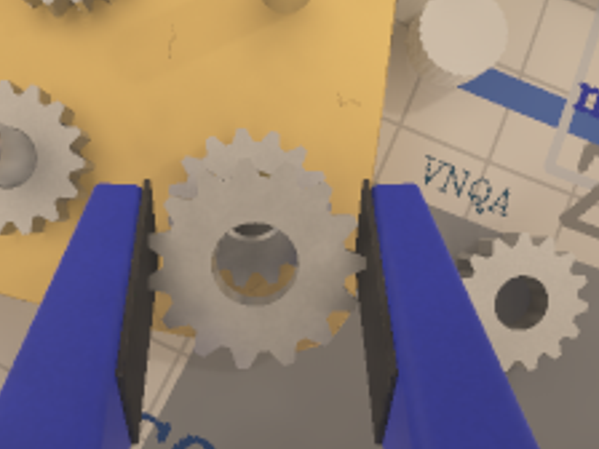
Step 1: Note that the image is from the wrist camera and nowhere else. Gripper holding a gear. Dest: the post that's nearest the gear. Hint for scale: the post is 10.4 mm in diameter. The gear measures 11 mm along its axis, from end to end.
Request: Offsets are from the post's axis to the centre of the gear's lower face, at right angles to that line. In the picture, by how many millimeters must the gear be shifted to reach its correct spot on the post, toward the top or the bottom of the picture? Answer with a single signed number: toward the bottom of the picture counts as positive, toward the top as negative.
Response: -8 mm
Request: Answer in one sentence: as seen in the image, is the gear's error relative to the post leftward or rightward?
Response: Its error is rightward.
